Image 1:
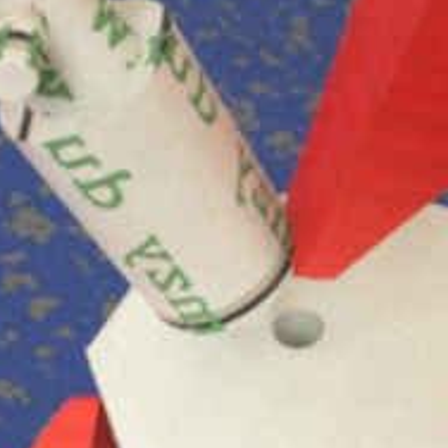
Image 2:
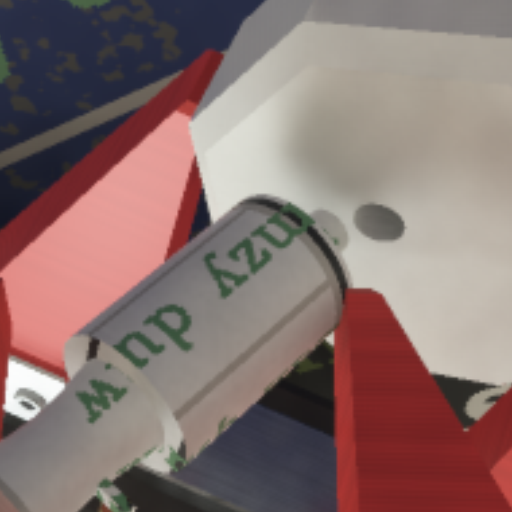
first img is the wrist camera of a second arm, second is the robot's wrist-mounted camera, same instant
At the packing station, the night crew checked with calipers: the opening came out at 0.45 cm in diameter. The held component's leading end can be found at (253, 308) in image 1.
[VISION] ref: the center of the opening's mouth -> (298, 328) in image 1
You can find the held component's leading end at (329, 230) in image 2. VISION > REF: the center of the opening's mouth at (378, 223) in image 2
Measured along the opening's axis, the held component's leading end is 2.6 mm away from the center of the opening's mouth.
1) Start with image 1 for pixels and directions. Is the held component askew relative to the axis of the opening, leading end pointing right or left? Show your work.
Leading end at (253, 308)
20 mm back along its center line: (120, 121)
If it were straight, that would be at (228, 98)
The difference has a component of 111.2 px left
At about 15.11 px/mm, that's 111.2 / 15.11 = 7.4 mm
Its back end leans asin(7.4 / 20) = 22° that way, so its leading end points right
Answer: right
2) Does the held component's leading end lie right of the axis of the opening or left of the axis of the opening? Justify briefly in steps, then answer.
Leading end at (253, 308), opening at (298, 328)
Gap along the axis ≈ 2.6 mm
Pushed straight in, it lands at (255, 330)
Its miss has a component of 42.4 px left
Scale that way ≈ 11.89 px/mm
Offset = 42.4 / 11.89 = 3.6 mm
Answer: left
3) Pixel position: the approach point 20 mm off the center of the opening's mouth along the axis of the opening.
(284, 129)
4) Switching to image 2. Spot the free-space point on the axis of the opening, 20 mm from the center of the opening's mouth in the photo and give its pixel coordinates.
(302, 412)
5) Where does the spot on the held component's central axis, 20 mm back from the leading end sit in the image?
(163, 371)
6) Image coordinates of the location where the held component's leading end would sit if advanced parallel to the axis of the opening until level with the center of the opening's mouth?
(338, 207)
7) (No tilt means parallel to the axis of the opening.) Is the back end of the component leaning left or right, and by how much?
Left, 22°
